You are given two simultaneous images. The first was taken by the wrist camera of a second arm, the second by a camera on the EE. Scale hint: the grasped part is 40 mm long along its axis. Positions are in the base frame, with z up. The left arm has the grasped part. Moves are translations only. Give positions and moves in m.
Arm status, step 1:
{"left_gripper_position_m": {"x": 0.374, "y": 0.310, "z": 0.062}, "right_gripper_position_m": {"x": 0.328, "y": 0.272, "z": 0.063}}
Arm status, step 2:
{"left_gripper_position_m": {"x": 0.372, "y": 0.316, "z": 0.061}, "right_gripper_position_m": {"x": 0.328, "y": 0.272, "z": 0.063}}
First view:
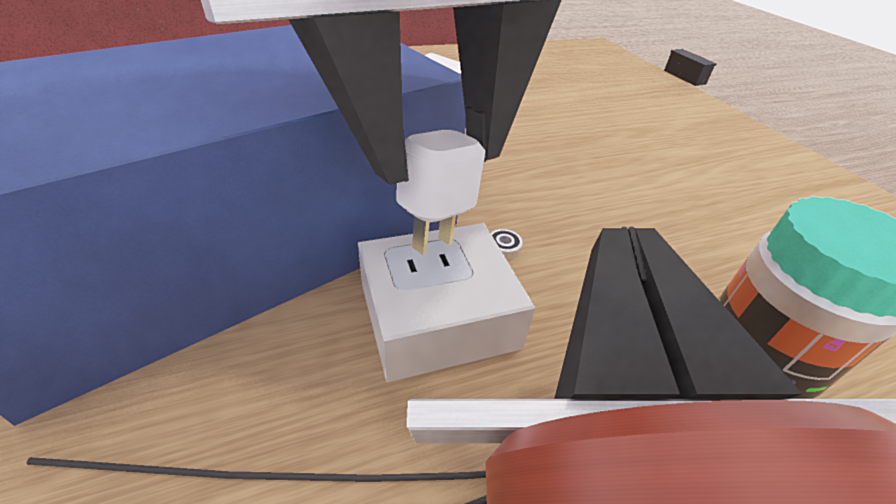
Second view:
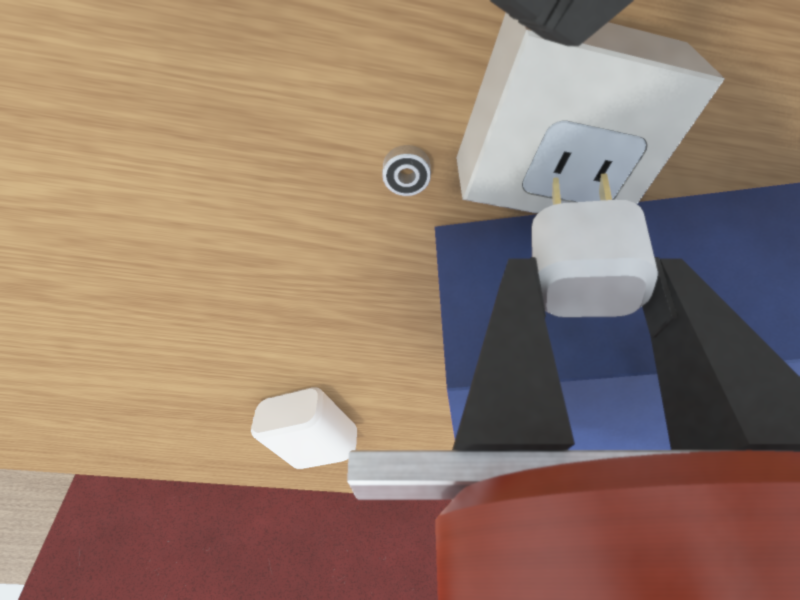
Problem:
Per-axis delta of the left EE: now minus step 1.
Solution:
{"x": -0.002, "y": 0.006, "z": -0.001}

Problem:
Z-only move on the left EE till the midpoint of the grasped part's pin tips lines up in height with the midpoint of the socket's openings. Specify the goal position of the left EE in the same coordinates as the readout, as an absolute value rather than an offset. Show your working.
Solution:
Now at {"x": 0.372, "y": 0.316, "z": 0.061}
Move by {"x": 0.000, "y": 0.000, "z": -0.006}
x: 0.372 + 0.000 = 0.372
y: 0.316 + 0.000 = 0.316
z: 0.061 - 0.006 = 0.055
=> {"x": 0.372, "y": 0.316, "z": 0.055}
